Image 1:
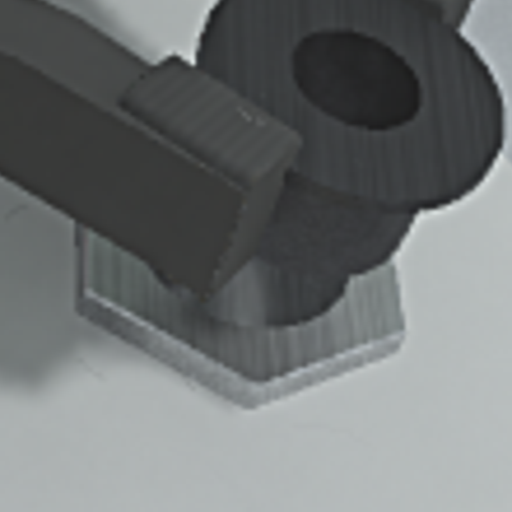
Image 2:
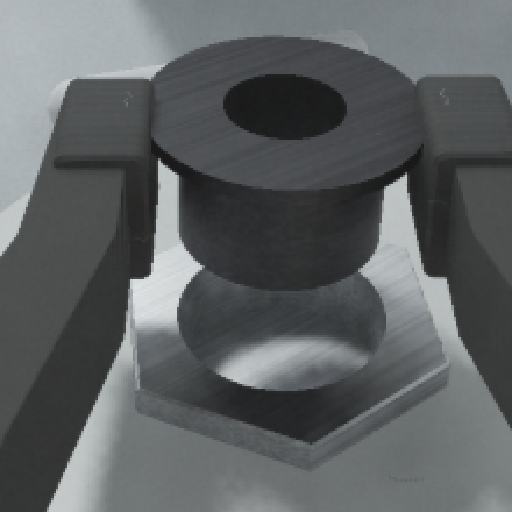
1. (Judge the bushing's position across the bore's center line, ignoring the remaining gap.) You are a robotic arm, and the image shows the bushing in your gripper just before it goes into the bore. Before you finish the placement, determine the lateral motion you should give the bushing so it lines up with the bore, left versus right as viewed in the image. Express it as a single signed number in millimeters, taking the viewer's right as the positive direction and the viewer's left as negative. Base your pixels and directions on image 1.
-4.0 mm

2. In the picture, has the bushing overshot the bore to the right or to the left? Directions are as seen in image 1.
It has overshot to the right.

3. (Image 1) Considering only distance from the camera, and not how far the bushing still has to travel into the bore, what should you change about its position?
Move it farther from the camera

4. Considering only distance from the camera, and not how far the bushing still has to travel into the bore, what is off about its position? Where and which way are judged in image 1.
It is too close to the camera

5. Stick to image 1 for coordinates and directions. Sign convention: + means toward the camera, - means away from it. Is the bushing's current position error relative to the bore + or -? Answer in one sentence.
The error is +.
